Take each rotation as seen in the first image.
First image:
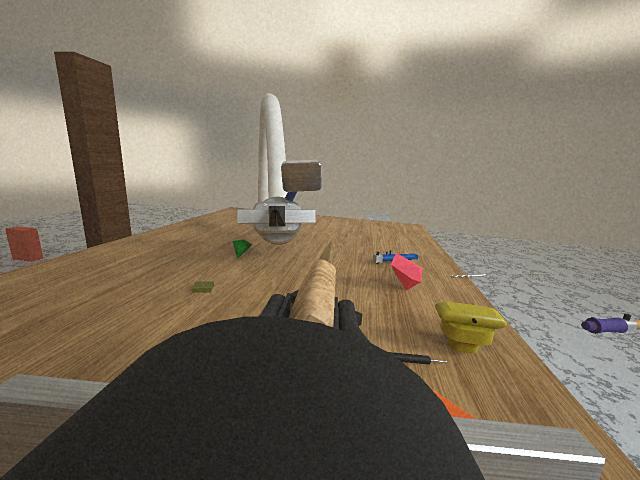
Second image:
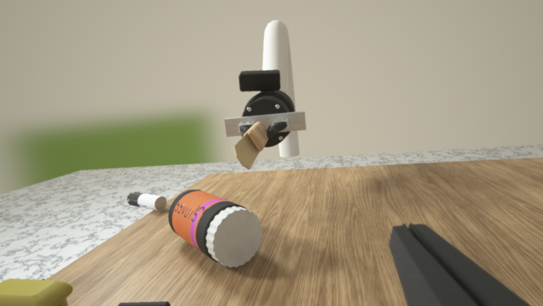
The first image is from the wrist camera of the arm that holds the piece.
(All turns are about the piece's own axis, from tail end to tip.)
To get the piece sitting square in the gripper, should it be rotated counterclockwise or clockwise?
counterclockwise
